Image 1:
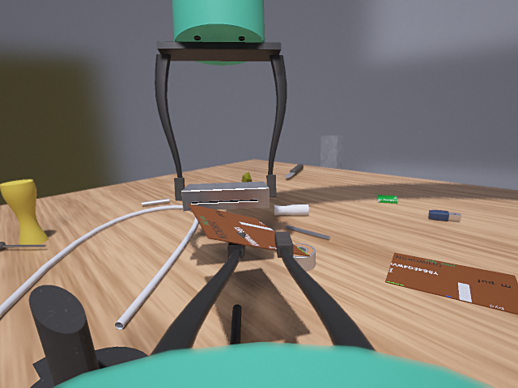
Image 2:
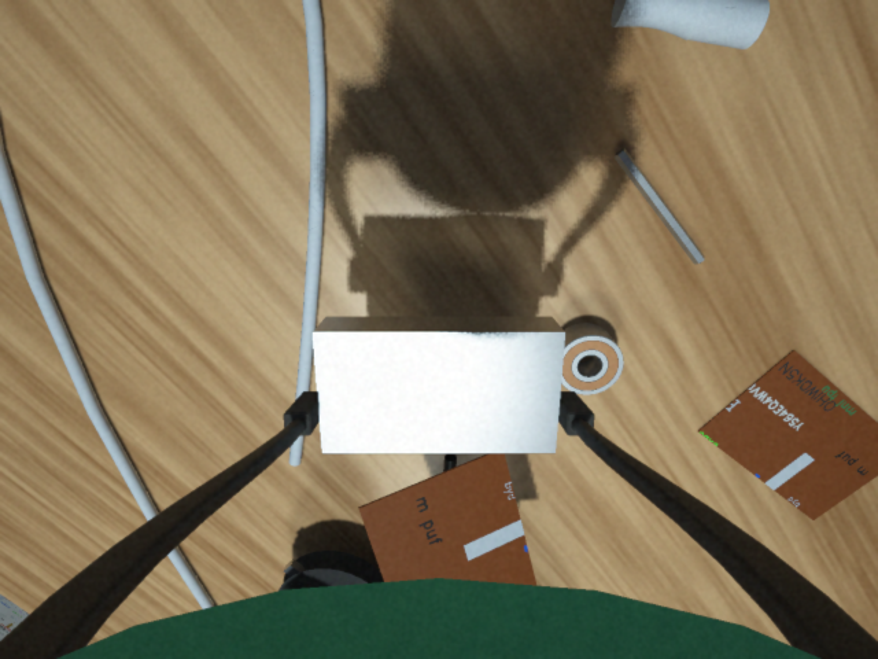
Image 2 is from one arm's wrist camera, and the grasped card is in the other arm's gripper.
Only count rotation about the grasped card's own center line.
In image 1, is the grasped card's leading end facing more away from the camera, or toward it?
away

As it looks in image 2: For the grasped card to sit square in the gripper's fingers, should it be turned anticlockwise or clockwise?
clockwise

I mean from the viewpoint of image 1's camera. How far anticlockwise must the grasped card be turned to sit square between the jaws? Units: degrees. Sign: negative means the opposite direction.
18

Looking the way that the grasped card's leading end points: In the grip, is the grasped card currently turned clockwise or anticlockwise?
clockwise
